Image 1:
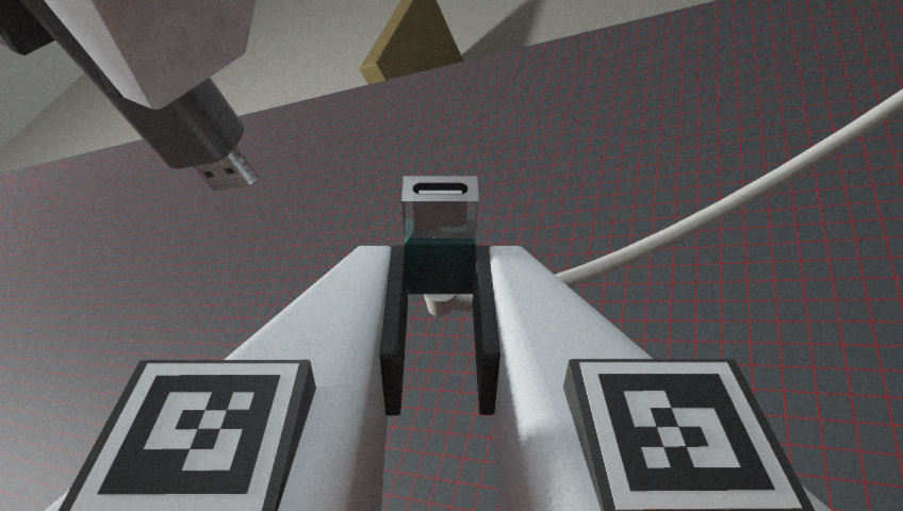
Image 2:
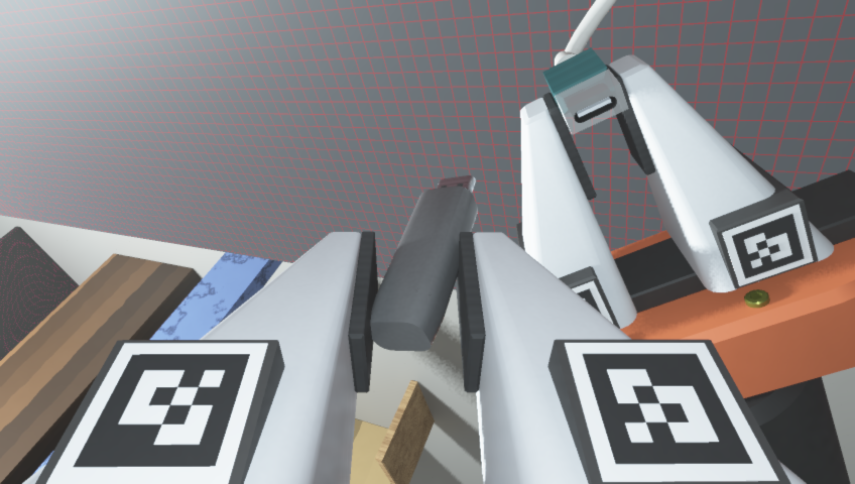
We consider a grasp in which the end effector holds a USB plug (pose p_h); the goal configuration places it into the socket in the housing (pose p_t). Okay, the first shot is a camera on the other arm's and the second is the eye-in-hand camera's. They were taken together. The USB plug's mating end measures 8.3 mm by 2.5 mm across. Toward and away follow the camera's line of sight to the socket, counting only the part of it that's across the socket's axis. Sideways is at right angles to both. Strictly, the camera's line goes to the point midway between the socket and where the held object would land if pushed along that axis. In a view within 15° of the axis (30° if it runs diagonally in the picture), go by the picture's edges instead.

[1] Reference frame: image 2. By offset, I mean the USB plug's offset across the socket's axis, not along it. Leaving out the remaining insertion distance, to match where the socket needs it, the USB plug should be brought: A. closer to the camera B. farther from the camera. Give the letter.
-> A
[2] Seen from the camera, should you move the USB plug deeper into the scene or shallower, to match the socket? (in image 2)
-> Shallower
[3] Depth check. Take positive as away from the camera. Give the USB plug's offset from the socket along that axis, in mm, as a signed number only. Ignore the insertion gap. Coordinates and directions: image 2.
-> +5
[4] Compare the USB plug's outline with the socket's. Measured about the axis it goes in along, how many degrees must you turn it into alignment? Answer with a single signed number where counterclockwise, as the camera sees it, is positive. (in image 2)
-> +9 degrees
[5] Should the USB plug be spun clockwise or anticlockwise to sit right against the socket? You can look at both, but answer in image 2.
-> anticlockwise
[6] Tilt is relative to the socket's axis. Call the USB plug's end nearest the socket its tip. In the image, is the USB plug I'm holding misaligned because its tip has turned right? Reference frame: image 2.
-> Yes
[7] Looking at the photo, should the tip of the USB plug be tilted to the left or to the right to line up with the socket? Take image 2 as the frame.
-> To the left.
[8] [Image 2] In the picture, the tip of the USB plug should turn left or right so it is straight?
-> left
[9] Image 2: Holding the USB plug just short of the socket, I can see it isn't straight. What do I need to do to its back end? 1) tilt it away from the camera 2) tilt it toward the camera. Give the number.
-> 2
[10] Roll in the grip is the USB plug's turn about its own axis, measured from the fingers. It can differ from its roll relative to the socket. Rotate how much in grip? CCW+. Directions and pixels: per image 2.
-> -23°
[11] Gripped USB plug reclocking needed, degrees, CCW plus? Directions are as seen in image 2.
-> -23°
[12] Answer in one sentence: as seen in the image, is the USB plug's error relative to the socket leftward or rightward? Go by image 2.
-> Its error is leftward.
